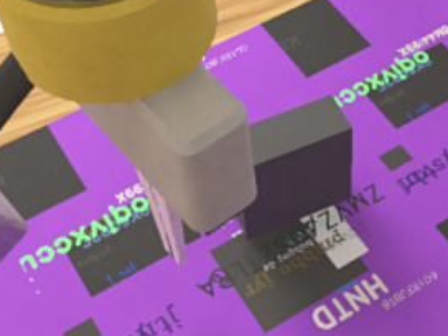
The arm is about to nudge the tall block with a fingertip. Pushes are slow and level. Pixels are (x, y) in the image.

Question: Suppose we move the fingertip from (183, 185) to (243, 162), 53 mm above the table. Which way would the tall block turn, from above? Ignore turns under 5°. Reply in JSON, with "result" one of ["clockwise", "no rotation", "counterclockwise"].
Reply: {"result": "no rotation"}
